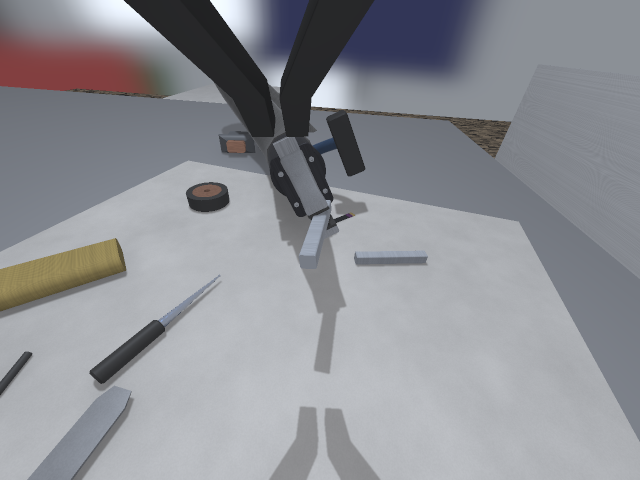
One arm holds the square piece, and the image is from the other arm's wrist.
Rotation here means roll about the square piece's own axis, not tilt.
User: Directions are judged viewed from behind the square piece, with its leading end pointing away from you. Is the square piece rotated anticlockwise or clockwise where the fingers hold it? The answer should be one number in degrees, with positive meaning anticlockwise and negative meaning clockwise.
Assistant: +18
